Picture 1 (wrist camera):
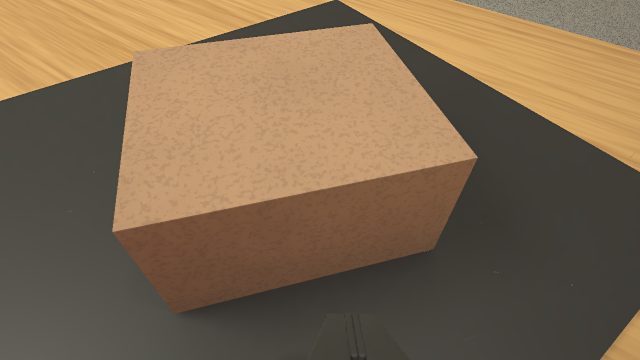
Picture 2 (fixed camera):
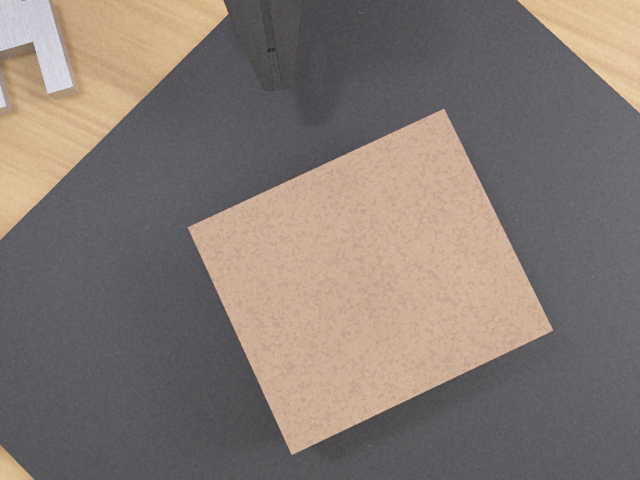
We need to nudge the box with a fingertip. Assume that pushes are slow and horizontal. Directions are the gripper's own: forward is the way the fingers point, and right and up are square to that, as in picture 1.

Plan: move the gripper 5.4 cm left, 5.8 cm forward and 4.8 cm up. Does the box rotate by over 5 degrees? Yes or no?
Yes

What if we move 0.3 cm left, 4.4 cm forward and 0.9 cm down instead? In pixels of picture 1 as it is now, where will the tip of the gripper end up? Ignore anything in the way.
[332, 283]

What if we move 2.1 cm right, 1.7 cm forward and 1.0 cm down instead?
[407, 324]

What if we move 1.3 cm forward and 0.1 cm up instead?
[347, 294]
